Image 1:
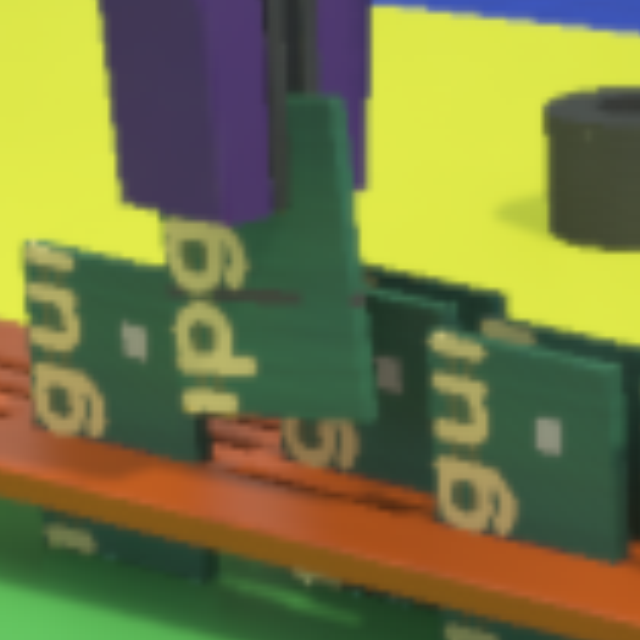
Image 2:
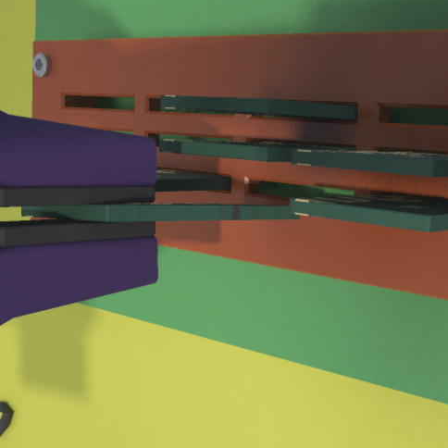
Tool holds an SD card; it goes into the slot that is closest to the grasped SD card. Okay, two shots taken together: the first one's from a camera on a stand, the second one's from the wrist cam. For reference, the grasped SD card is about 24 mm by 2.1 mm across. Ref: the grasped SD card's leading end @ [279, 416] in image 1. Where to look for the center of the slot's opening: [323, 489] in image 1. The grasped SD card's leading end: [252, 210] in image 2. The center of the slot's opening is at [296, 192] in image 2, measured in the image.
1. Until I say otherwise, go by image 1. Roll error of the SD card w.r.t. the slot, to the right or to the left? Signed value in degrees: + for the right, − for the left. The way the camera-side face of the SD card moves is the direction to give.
5
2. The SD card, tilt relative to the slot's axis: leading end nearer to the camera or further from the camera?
Nearer
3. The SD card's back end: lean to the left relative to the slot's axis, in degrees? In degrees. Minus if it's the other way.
3
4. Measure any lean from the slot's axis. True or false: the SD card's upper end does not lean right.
true
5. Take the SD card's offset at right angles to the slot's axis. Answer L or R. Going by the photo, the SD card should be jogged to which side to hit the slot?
R
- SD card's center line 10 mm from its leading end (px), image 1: [268, 316]
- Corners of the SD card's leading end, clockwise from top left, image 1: [181, 412], [196, 408], [378, 420], [364, 424]
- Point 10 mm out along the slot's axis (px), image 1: [317, 392]
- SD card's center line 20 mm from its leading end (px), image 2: [141, 211]
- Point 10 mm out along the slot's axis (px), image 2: [253, 193]
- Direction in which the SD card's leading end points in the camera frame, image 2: [0.64, 0.00, 0.77]
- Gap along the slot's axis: 8 mm
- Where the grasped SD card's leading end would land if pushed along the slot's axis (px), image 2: [286, 208]
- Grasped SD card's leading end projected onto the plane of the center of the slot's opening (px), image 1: [284, 492]
